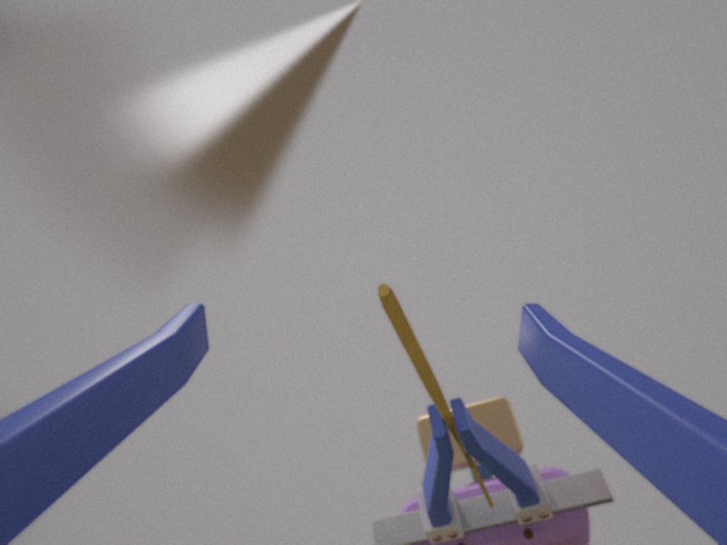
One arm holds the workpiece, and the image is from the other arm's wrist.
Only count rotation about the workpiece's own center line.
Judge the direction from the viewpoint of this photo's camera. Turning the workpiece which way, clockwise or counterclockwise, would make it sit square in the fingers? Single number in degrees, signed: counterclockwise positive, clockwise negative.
-9
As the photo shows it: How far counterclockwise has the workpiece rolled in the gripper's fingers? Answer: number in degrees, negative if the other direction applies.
9
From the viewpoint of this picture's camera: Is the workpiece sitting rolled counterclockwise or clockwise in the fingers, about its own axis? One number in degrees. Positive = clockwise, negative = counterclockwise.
-9
